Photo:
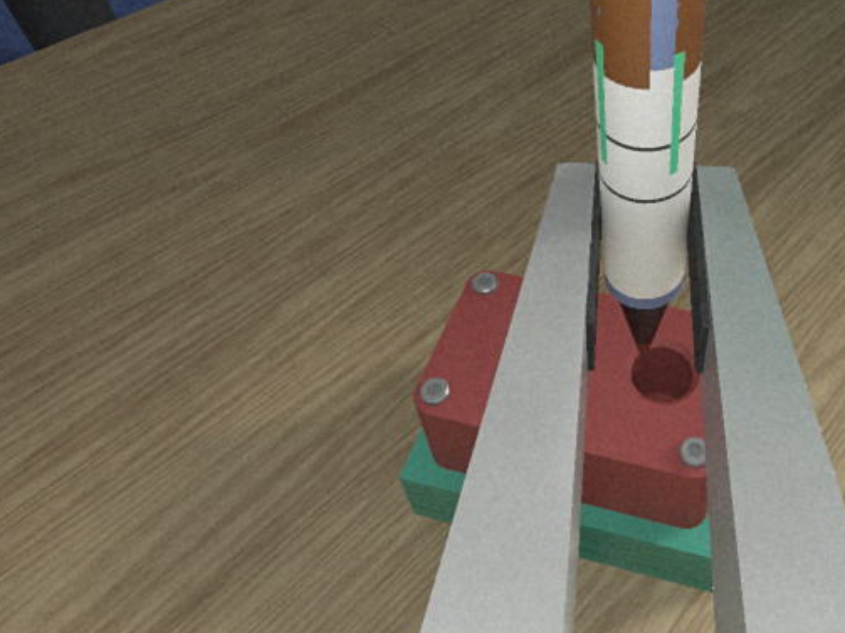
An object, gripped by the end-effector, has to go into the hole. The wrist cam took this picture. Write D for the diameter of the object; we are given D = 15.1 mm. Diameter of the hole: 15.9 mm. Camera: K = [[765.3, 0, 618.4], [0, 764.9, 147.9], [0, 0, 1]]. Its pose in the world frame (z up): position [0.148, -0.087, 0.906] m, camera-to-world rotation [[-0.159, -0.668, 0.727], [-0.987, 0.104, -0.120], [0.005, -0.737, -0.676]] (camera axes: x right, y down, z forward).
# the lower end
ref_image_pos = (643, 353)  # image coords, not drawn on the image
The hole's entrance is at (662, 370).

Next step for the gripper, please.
Swing the object's tail end 4 degrees away from the camera, pivoting on its lower end. Shift the object 4.7 mm right and 11.7 mm away from the camera. Then push it straight in.
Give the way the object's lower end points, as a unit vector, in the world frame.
[0.07, -0.03, -1.00]
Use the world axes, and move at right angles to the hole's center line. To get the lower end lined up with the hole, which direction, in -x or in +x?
+x
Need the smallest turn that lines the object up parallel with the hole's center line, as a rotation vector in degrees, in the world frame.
[2, 4, 0]
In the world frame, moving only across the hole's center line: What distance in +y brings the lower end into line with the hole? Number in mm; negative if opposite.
-7.4
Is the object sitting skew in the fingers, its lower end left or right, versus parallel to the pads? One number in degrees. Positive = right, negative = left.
2
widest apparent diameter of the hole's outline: 63 px
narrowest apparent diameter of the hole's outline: 55 px
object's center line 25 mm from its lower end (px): (644, 290)
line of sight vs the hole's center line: 31 degrees
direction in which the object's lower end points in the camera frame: [0.02, 0.68, 0.73]
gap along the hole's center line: 25.5 mm
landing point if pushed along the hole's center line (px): (640, 412)
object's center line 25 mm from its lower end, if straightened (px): (646, 282)
